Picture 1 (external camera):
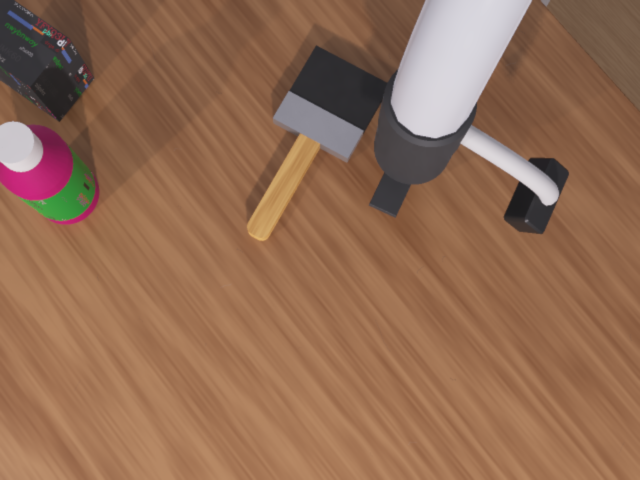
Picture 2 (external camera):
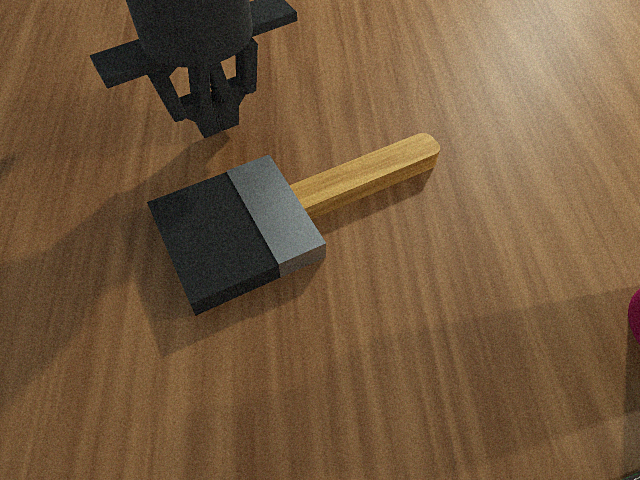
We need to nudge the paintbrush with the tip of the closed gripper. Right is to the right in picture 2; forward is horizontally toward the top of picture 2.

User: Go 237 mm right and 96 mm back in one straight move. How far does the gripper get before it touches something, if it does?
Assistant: About 48 mm
